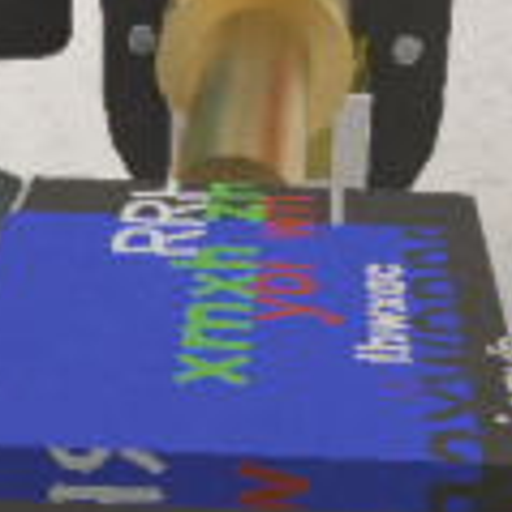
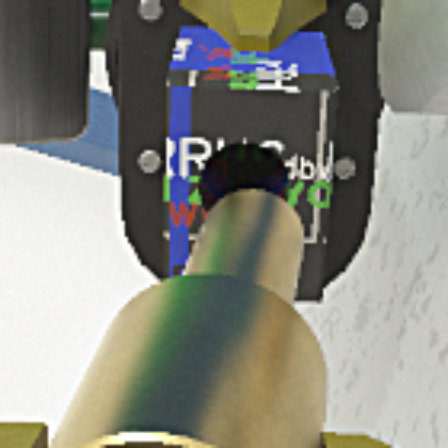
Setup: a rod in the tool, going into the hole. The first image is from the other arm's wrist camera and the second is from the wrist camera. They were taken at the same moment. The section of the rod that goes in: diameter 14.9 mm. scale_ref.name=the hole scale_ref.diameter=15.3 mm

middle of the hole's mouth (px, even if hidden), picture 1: (227, 319)
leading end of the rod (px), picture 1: (231, 219)
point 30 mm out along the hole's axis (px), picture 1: (244, 200)
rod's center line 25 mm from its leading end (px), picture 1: (245, 123)
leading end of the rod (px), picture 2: (252, 239)
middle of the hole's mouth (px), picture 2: (244, 187)
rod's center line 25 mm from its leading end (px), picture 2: (232, 310)
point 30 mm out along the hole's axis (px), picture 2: (243, 252)
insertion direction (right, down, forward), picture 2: [0.02, -0.46, 0.89]
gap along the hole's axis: 27.5 mm
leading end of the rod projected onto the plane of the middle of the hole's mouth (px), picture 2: (252, 180)
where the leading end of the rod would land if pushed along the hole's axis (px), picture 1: (214, 332)

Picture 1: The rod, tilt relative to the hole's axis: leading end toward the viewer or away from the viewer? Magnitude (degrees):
6° away

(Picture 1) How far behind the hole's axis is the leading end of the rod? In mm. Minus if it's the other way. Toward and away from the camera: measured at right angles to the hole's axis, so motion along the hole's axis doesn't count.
+1.4

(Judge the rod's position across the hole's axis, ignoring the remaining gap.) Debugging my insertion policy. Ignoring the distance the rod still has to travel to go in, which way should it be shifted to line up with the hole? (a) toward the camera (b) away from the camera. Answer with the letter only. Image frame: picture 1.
a

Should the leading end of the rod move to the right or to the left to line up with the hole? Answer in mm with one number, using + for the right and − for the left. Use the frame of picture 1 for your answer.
+1.0

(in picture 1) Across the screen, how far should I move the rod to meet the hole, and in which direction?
1.0 mm to the right
